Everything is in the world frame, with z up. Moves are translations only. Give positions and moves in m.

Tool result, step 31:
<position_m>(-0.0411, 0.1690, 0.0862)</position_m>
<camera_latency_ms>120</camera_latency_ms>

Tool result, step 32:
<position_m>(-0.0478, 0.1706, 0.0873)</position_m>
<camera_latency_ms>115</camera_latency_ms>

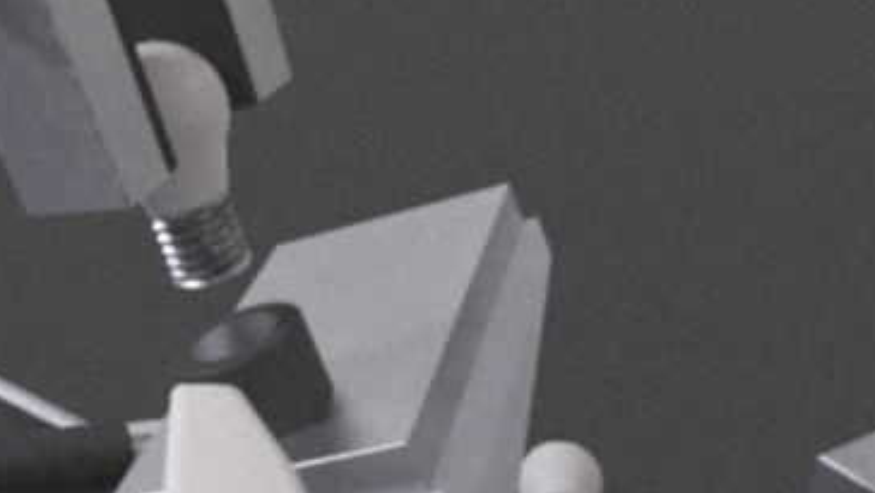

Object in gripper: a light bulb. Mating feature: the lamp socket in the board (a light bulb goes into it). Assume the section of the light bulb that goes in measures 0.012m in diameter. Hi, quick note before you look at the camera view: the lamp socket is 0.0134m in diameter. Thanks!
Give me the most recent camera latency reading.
115 ms

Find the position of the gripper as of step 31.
(-0.0411, 0.1690, 0.0862)

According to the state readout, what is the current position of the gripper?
(-0.0478, 0.1706, 0.0873)
